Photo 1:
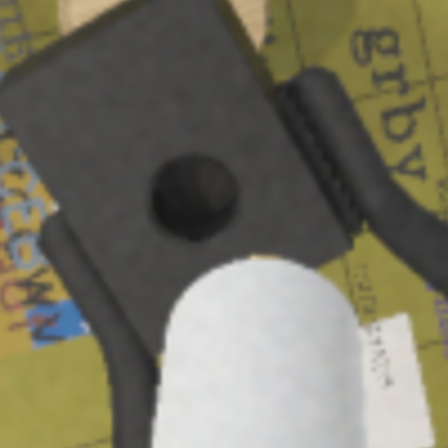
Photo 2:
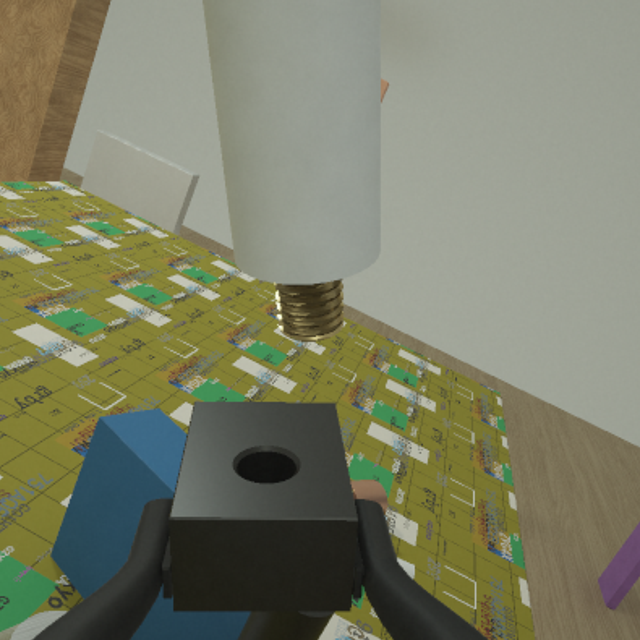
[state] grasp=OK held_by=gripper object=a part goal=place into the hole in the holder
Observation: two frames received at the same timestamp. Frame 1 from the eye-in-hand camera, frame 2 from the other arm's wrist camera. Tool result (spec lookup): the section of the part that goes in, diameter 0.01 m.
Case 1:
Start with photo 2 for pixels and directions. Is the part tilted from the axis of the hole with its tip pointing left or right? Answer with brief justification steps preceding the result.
Tip at (311, 326)
30 mm back along its center line: (298, 119)
If it were straight, that would be at (320, 114)
The difference has a component of 22.0 px left
At about 7.76 px/mm, that's 22.0 / 7.76 = 2.8 mm
Its rear end leans asin(2.8 / 30) = 5° that way, so its tip points right
Final answer: right
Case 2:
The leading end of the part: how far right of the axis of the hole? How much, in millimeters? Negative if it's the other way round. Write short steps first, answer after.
Tip at (311, 326), hole at (266, 463)
Gap along the axis ≈ 28.8 mm
Pushed straight in, it lands at (304, 486)
Its miss has a component of 38.8 px right
Scale that way ≈ 5.84 px/mm
Offset = 38.8 / 5.84 = 6.6 mm
Final answer: 6.6
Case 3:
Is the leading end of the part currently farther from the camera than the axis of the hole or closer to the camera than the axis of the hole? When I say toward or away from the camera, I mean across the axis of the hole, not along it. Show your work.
Photo 2: tip at (311, 326), hole at (266, 463)
Photo 1: tip at (266, 293), hole at (193, 201)
Let g be the gap along the axis, d the offset away from photo 2's camera, and s the offset to the right in photo 2
s ≈ 6.7 mm
In photo 2 it looks 20.3 mm out along the axis: 0.84 g + 0.55 d - 0.02 s = 20.3
In photo 1 it looks 8.7 mm out along the axis: 0.26 g - 0.78 d - 0.57 s = 8.7
Solving: g = 28.6 mm, d = -6.5 mm
Final answer: closer
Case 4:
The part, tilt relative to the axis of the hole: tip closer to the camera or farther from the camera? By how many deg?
farther, 8°
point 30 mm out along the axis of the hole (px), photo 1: (183, 272)
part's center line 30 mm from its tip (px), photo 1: (260, 439)
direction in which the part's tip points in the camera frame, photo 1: [0.02, -0.55, 0.83]
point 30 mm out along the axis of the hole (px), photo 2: (268, 302)
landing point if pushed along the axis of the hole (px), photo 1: (266, 223)
